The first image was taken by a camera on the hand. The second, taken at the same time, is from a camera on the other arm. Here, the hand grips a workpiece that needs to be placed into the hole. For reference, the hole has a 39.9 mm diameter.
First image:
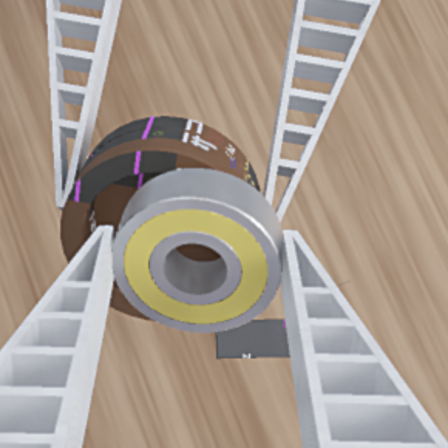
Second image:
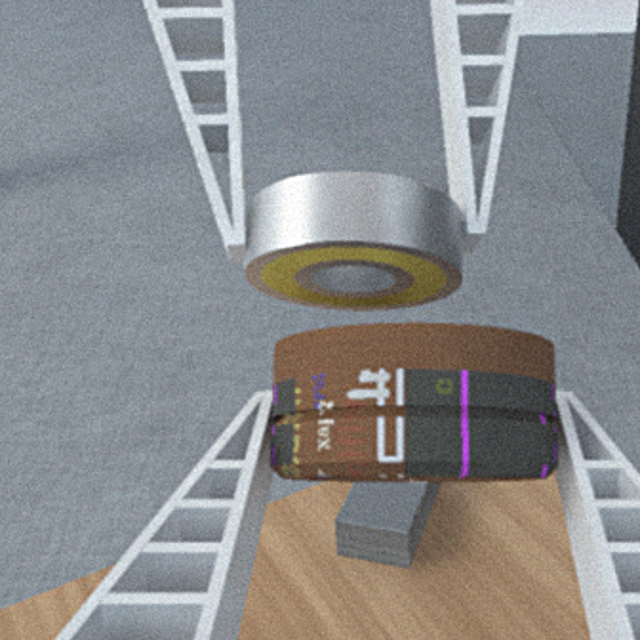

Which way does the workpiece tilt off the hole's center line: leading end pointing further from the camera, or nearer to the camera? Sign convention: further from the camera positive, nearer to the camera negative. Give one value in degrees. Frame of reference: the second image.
-5
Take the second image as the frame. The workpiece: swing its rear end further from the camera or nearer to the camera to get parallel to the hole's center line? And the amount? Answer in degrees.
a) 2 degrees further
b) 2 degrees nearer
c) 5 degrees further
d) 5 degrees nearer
d
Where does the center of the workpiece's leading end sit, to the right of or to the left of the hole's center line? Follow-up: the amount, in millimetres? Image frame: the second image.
11.1 mm left
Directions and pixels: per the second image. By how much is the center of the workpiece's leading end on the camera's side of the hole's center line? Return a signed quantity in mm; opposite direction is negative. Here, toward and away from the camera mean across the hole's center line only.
10.0
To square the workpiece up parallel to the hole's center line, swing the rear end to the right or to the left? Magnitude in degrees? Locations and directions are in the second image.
1 degree left
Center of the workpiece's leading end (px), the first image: [201, 237]
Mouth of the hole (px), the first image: [158, 241]
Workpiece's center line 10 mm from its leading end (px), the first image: [196, 263]
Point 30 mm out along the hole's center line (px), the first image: [139, 312]
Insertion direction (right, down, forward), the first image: [0.10, -0.45, 0.89]
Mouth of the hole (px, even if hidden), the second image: [414, 349]
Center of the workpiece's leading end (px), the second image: [354, 279]
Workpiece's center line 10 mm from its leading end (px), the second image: [355, 228]
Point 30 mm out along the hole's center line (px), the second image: [414, 198]
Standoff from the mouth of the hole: 11.0 mm
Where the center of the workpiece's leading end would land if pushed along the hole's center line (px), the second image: [353, 339]
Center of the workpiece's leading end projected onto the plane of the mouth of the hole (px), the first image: [205, 214]
